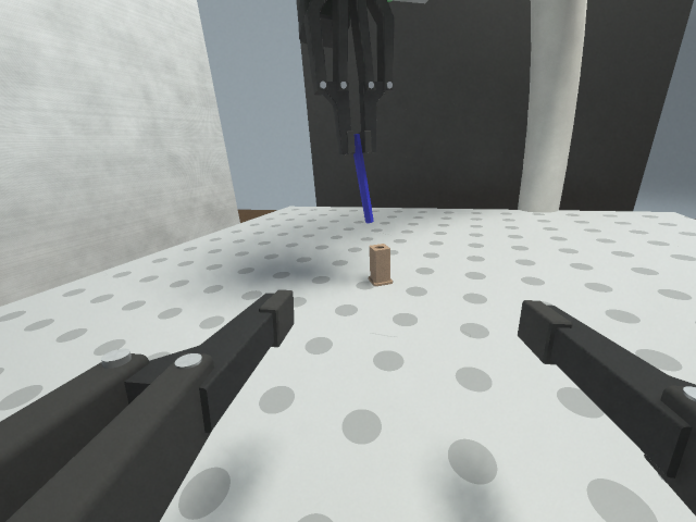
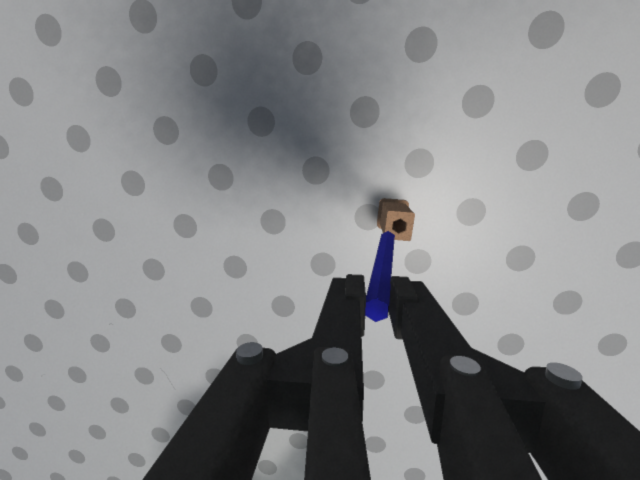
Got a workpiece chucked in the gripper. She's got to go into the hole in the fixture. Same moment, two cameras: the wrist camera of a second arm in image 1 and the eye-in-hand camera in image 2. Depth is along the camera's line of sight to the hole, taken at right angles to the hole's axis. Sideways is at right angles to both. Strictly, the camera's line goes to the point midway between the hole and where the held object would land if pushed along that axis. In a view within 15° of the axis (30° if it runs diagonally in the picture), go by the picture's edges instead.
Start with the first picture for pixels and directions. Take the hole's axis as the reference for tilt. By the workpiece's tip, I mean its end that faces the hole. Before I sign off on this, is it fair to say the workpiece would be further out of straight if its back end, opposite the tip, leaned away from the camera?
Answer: No

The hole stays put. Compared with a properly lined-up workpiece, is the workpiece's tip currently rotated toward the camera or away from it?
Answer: The tip is rotated 4° away from the camera.

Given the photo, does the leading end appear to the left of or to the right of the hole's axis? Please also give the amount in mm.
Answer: 8.2 mm left

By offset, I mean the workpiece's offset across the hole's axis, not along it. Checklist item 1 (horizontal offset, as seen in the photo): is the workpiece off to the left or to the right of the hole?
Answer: Left

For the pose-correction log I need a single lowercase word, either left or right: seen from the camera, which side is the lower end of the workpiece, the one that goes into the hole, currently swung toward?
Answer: right

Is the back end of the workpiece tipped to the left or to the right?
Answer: left

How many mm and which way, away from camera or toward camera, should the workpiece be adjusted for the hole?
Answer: 3.7 mm away from the camera.

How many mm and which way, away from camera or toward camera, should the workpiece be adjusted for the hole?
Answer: 3.7 mm away from the camera.
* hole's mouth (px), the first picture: (379, 247)
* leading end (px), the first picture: (369, 222)
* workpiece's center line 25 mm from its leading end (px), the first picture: (364, 194)
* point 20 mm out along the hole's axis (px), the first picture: (379, 225)
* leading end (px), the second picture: (387, 238)
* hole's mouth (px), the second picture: (399, 226)
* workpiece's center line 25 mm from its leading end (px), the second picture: (385, 254)
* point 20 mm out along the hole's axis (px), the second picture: (404, 235)
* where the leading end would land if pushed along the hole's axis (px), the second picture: (383, 226)
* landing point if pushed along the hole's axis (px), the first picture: (370, 248)
